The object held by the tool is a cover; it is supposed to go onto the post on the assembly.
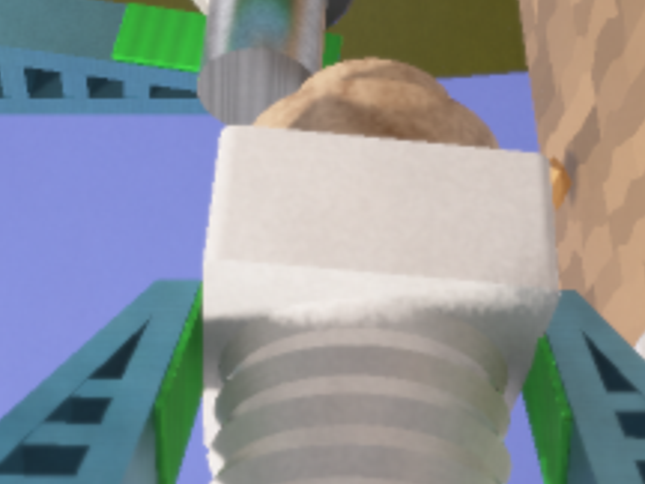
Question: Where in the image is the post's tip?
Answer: (258, 92)

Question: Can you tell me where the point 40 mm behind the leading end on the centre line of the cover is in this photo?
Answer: (361, 422)

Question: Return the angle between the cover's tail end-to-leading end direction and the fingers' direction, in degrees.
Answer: 35°

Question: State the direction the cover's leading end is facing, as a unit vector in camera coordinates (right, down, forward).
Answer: [0.03, -0.82, 0.58]

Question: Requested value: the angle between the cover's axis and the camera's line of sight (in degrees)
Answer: 48°

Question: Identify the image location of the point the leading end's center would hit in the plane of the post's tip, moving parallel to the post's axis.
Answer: (374, 96)

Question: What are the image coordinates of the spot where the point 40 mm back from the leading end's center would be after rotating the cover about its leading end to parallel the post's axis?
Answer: (363, 423)

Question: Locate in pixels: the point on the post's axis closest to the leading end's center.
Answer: (256, 111)
